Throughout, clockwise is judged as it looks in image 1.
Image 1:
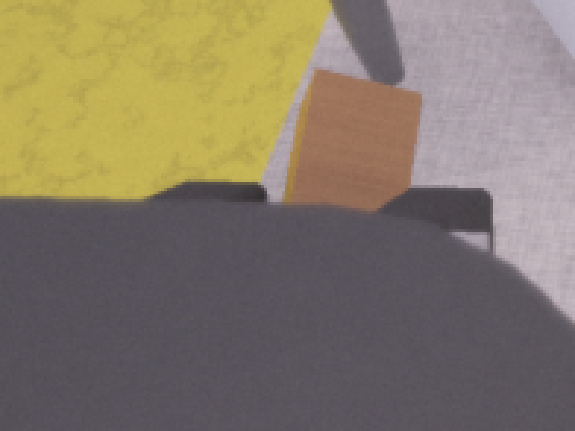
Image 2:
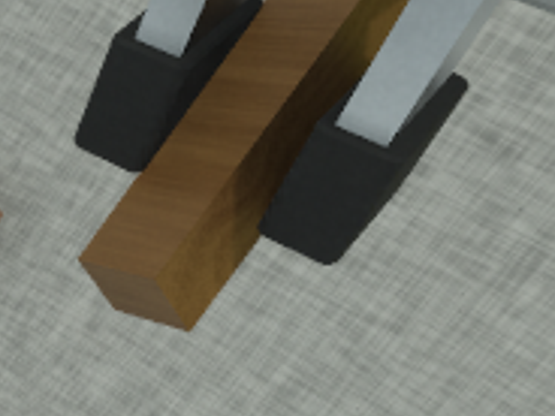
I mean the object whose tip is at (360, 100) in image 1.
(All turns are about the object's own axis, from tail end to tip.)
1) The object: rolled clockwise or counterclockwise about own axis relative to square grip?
Clockwise
